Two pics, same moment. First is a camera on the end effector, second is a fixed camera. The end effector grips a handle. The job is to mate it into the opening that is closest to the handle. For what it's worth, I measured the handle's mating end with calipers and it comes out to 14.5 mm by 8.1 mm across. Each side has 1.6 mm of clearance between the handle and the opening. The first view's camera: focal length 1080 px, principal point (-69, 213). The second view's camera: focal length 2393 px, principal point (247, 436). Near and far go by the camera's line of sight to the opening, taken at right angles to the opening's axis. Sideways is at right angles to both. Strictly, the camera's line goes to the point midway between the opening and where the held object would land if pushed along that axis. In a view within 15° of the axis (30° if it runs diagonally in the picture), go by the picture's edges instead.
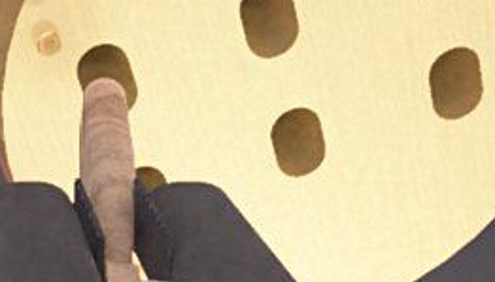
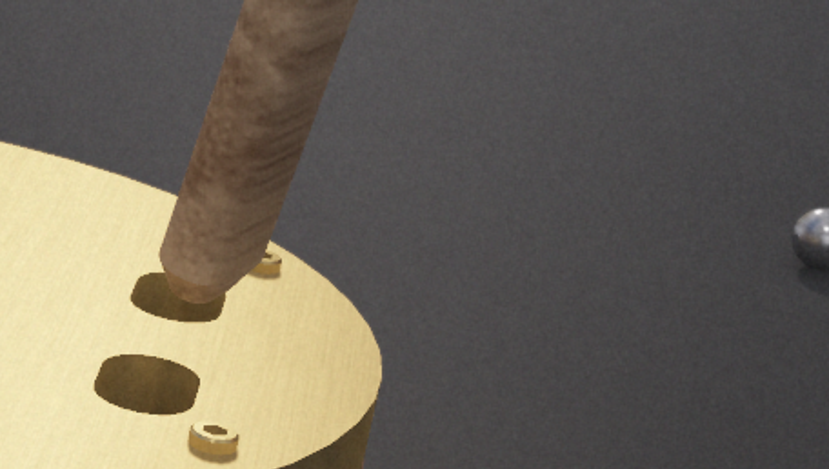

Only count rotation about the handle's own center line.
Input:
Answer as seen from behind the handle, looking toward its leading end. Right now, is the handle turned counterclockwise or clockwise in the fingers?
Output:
Clockwise
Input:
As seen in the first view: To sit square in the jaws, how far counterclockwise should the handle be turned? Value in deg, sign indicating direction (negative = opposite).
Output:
4.0
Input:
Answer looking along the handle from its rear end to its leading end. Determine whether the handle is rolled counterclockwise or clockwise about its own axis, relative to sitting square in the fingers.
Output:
Clockwise
